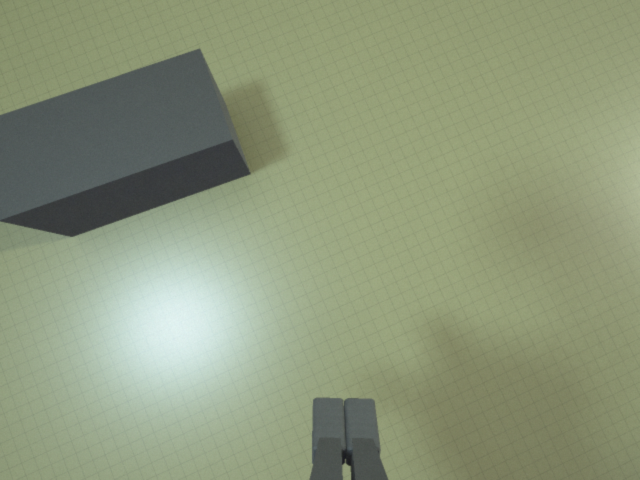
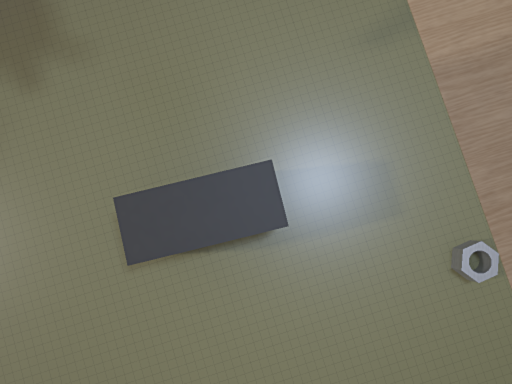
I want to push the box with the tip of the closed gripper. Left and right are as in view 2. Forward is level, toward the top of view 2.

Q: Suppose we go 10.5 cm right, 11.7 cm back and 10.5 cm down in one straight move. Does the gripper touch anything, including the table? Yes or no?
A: Yes
